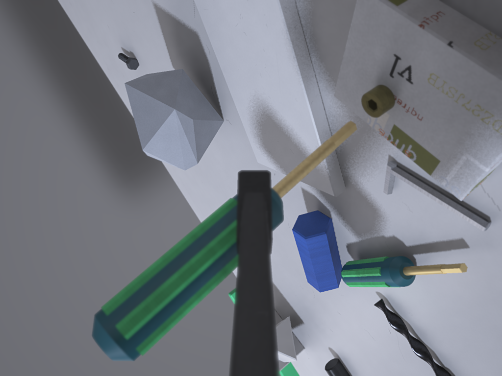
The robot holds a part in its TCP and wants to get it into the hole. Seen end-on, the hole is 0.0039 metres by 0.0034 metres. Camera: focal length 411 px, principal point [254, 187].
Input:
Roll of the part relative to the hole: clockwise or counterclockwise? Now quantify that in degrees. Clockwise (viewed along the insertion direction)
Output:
Unclear from this view: somewhere between 7 deg clockwise and 22 deg counterclockwise. I'd look again from closer, or from another side.
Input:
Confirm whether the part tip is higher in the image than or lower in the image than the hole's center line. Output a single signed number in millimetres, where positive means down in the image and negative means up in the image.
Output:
1.7
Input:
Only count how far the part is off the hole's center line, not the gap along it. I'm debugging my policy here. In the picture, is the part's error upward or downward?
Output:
Downward
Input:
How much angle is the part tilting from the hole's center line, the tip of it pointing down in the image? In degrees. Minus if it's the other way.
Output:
-6
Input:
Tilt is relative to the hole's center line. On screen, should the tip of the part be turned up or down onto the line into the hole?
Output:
down
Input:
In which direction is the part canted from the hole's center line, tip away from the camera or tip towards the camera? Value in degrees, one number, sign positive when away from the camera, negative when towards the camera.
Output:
3
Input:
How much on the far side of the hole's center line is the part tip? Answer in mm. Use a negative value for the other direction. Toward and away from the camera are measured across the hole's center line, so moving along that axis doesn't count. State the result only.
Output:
1.7
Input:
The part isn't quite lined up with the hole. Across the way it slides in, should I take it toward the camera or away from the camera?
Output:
toward
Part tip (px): [352, 125]
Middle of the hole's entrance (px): [371, 105]
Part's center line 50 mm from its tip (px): [228, 236]
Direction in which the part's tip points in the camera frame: [0.70, -0.60, 0.37]
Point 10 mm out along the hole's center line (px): [347, 121]
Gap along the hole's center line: 8.2 mm
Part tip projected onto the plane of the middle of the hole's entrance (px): [371, 112]
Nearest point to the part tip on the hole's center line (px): [352, 118]
